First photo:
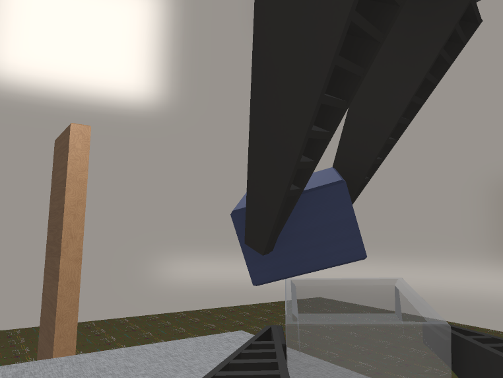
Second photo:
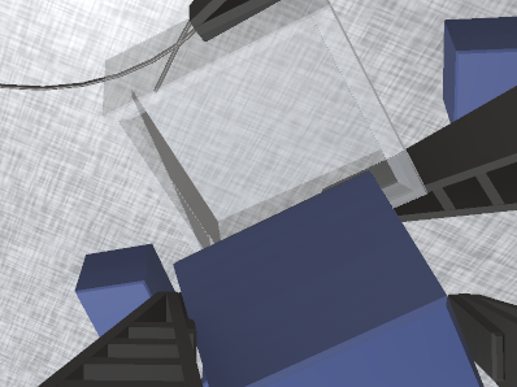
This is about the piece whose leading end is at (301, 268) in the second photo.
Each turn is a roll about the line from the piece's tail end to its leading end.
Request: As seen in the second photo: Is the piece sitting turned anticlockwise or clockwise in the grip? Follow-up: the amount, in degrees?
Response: Anticlockwise, 26°

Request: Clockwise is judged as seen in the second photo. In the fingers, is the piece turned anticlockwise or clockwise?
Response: Anticlockwise

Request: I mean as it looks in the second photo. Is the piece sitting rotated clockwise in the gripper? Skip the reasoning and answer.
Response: No
